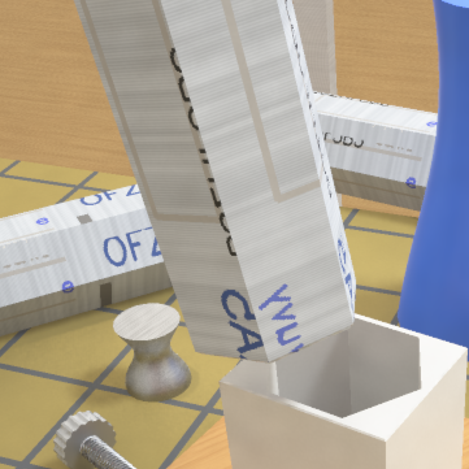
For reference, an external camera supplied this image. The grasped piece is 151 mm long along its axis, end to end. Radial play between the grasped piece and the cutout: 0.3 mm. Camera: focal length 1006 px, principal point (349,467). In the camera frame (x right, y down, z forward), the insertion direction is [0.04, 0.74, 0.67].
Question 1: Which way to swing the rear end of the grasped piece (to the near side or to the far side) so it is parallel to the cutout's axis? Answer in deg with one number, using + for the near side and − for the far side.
6.6

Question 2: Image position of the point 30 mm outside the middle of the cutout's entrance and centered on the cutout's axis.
(339,254)

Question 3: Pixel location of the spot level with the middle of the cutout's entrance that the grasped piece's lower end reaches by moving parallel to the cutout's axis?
(284,375)

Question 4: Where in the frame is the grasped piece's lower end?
(279,320)

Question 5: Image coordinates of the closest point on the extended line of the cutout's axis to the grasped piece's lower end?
(342,308)

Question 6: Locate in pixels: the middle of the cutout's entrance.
(344,363)

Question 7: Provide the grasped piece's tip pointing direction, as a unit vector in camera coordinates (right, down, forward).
[0.21, 0.79, 0.57]

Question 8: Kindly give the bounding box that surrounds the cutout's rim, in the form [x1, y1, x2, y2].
[266, 317, 421, 414]

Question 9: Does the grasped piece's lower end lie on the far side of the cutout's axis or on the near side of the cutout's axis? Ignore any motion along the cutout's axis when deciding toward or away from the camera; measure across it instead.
near side

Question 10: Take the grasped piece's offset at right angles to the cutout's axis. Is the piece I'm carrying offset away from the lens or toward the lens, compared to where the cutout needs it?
It's offset toward the lens.

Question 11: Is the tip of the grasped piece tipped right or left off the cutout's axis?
right

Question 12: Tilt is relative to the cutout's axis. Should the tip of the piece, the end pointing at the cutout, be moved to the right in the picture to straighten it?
No

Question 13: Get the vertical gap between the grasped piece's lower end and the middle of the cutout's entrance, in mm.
16 mm

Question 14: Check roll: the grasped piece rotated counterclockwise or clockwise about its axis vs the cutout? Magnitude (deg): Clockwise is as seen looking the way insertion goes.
counterclockwise, 0.3°

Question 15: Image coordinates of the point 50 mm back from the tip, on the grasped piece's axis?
(217,103)

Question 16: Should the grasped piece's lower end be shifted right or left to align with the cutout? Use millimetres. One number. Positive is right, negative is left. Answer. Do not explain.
15
